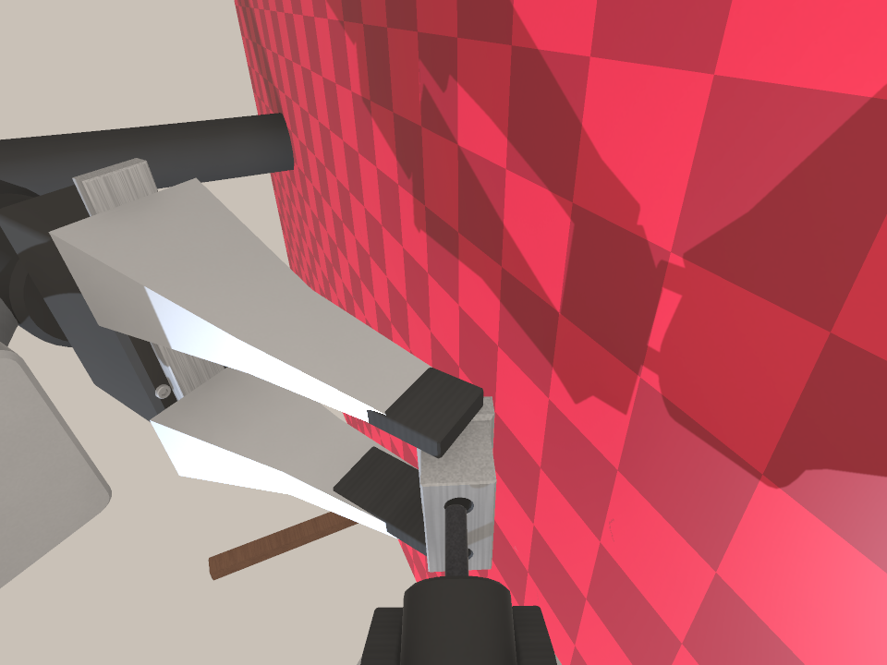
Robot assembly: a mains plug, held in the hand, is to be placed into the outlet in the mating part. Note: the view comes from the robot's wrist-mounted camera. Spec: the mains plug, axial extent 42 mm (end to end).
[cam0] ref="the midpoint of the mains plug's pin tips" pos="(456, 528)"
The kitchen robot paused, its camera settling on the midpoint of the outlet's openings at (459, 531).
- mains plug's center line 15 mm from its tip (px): (457, 604)
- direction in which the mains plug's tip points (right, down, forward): [0.00, -0.71, 0.70]
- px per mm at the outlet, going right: 4.5
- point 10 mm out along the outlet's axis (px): (462, 576)
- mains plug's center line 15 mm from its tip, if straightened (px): (460, 599)
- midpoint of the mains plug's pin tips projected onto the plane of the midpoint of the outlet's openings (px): (455, 520)

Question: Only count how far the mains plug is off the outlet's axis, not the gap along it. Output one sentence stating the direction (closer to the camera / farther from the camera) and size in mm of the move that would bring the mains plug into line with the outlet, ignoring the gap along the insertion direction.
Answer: Move it 4.3 mm farther from the camera.

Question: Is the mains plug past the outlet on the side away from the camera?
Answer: No

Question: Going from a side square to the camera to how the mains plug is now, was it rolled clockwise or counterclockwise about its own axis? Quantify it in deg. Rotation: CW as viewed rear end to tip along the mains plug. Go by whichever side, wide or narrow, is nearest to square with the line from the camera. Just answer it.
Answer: 0°

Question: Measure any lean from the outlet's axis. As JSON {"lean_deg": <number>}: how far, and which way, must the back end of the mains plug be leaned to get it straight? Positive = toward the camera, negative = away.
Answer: {"lean_deg": 8}

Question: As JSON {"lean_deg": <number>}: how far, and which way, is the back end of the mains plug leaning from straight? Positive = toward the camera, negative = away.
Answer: {"lean_deg": -8}

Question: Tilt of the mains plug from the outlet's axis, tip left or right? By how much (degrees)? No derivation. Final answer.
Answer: 2° right
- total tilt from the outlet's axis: 9°
